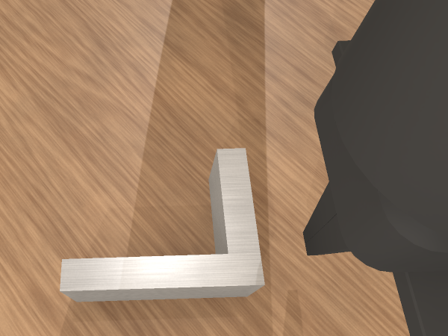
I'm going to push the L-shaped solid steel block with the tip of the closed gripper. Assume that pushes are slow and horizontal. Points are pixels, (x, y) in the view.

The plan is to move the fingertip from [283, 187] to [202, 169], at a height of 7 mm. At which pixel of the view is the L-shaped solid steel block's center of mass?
[189, 252]

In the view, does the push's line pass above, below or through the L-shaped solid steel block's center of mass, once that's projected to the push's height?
Above it

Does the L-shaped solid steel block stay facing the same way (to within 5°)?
No
